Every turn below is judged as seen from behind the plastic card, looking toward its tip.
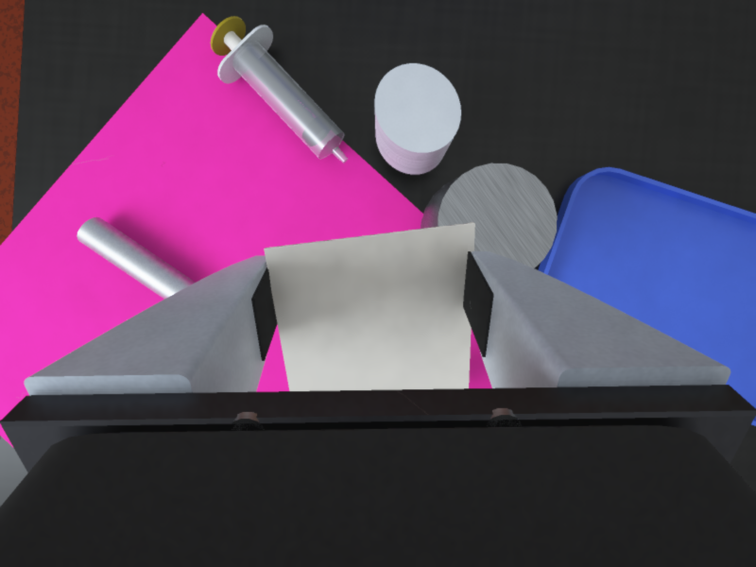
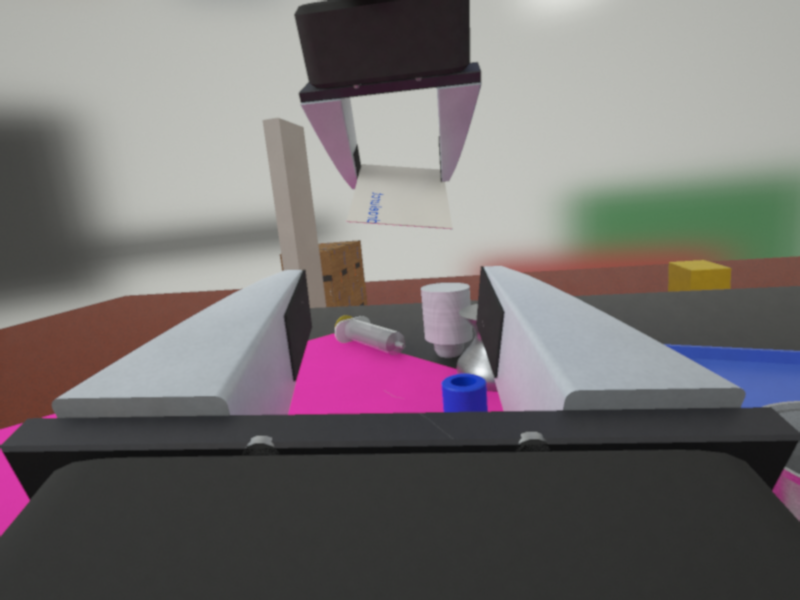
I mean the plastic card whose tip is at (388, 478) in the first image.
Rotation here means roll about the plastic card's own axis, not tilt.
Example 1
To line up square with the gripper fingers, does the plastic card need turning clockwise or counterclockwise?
clockwise

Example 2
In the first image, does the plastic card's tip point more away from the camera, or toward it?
away
